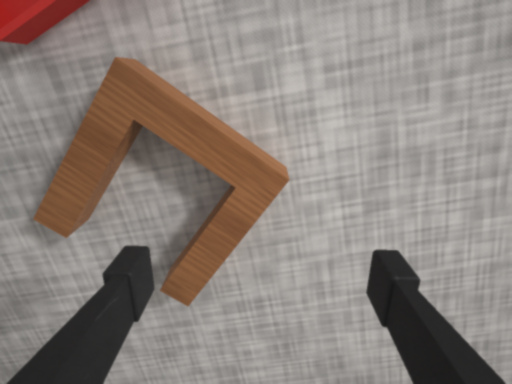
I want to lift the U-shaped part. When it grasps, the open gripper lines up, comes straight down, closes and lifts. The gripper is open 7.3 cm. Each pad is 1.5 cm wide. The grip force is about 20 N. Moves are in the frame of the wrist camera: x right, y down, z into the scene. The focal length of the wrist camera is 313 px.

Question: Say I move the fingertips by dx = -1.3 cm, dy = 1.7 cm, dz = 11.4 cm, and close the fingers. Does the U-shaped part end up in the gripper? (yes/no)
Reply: no
